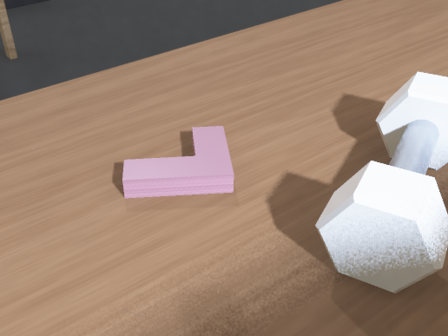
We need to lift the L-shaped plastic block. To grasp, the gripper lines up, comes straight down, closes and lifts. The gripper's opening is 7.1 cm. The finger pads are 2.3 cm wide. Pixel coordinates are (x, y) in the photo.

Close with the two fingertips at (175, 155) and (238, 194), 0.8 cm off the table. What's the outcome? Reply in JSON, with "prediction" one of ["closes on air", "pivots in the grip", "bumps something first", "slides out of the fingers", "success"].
{"prediction": "success"}
